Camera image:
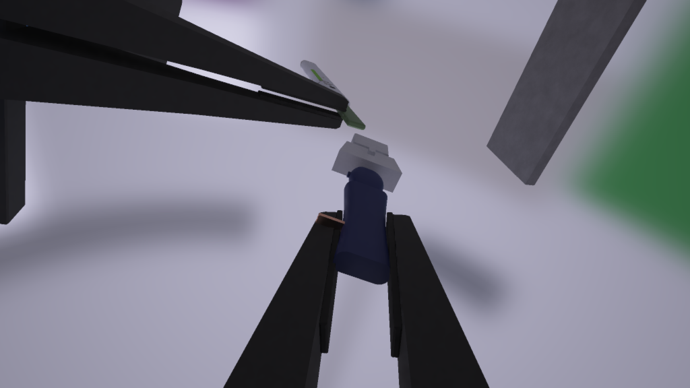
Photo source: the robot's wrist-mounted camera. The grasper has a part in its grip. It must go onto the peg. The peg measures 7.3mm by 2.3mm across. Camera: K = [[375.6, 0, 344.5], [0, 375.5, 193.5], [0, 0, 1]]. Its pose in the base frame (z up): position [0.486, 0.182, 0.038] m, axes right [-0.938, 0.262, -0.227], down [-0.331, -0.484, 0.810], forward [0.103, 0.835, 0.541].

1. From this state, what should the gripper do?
Swing the part's back end 17 degrees right, pivoting on its leading end. Shift the part 0.1 cm right and 0.2 cm toward the top of the picture. Then slide it straight on.
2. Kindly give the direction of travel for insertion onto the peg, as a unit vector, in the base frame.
[0.45, 0.88, 0.13]
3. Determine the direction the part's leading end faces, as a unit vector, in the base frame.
[0.18, 0.98, 0.08]
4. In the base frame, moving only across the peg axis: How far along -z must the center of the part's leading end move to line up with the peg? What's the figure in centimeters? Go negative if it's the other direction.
+0.2
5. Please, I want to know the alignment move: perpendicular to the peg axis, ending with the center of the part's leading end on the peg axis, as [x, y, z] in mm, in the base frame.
[-0.2, 0.4, -1.9]
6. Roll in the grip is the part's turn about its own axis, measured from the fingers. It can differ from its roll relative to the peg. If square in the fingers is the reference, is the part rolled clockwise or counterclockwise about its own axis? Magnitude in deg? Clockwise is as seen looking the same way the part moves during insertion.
20 degrees clockwise
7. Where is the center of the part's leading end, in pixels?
(367, 147)
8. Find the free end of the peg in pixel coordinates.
(356, 125)
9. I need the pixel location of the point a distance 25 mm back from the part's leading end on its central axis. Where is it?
(366, 181)
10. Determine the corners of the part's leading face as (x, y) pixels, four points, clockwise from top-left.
(354, 132), (388, 145), (380, 162), (347, 150)
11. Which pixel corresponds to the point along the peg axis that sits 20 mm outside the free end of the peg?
(372, 145)
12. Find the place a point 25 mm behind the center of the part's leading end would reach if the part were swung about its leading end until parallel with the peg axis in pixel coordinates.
(393, 181)
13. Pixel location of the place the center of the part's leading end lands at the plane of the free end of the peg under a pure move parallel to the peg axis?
(354, 130)
